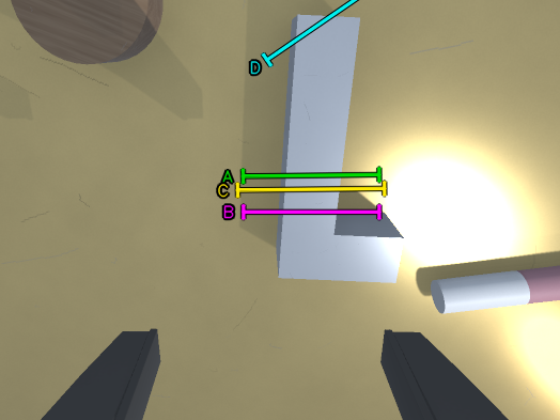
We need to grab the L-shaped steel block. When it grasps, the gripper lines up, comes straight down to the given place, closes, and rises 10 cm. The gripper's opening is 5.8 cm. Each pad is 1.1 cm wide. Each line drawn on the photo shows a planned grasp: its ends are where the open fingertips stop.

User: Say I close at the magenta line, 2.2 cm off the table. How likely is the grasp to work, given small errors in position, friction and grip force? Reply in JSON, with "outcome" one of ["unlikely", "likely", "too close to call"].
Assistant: {"outcome": "likely"}
